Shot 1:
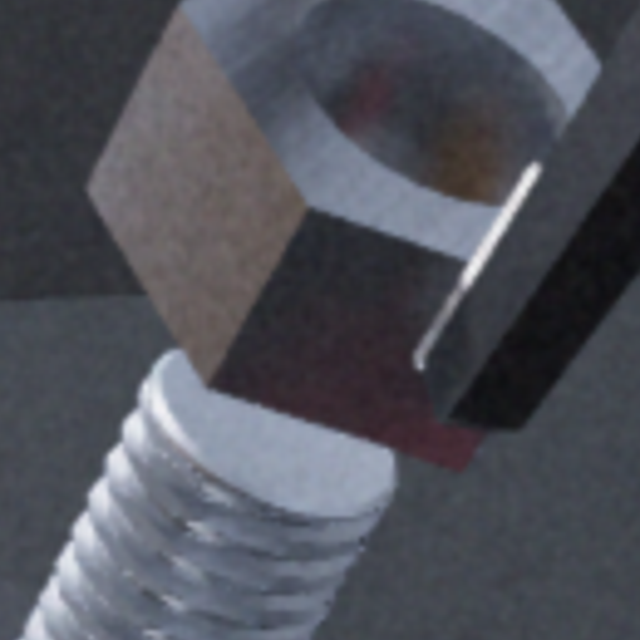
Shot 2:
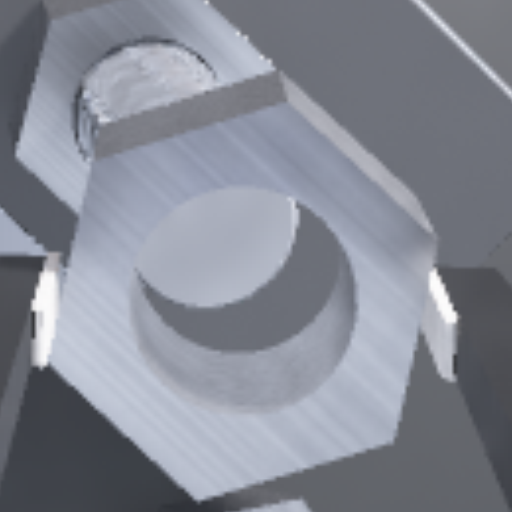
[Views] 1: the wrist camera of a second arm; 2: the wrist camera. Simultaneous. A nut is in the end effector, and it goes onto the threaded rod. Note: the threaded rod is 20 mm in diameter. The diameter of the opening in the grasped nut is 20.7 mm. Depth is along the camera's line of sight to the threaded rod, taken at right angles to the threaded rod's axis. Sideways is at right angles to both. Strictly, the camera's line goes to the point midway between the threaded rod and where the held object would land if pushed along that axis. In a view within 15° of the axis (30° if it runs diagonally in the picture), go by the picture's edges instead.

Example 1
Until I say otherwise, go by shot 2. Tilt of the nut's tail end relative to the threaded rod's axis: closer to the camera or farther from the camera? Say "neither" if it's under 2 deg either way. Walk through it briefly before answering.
Leading end at (237, 249)
10 mm back along its center line: (240, 278)
If it were straight, that would be at (257, 283)
The difference has a component of 11.6 px closer to the camera
At about 10.26 px/mm, that's 11.6 / 10.26 = 1.1 mm
Its tail end leans asin(1.1 / 10) = 6° that way, so its leading end points farther from the camera
So: Closer
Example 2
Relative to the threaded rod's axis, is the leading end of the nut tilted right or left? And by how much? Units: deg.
Right, 7 deg
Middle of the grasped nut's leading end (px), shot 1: (332, 276)
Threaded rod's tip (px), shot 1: (277, 423)
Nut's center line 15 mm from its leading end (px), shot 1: (425, 118)
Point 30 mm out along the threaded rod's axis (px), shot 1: (458, 74)
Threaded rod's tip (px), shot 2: (209, 222)
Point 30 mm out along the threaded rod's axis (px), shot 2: (265, 322)
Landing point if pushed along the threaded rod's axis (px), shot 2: (216, 213)
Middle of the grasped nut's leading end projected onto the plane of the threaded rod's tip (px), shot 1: (261, 414)
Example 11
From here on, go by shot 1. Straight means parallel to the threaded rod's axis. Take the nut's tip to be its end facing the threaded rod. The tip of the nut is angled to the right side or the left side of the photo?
It is angled to the left side.
